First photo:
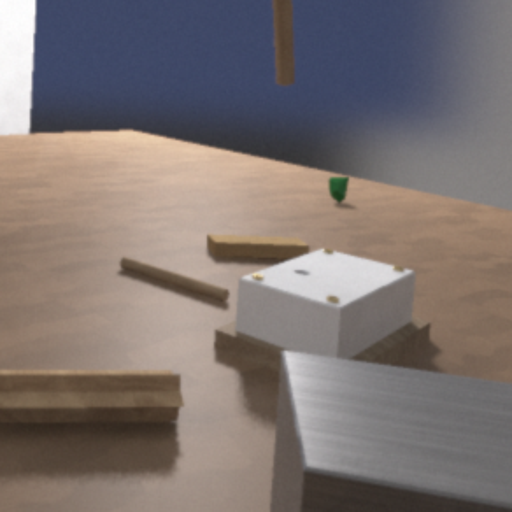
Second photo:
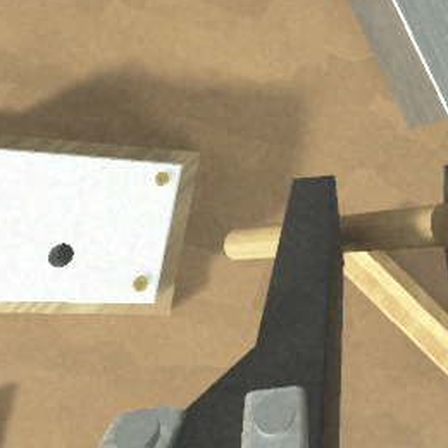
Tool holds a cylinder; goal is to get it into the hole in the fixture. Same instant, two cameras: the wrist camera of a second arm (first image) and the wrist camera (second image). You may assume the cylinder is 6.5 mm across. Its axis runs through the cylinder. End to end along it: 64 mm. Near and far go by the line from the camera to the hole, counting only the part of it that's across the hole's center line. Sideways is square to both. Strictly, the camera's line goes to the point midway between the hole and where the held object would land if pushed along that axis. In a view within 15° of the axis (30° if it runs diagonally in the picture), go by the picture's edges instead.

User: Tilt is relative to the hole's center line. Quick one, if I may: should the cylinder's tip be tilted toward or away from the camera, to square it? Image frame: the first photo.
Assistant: Toward
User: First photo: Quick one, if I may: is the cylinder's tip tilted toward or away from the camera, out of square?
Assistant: Away
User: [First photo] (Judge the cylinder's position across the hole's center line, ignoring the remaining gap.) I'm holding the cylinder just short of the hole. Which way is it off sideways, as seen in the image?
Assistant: Left.
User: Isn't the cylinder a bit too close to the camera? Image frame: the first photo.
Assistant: Yes
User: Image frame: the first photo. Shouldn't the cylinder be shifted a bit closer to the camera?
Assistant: No
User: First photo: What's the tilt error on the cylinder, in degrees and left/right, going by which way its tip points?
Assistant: 5° right
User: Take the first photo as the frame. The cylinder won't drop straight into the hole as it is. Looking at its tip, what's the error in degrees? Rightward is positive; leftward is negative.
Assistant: +5°
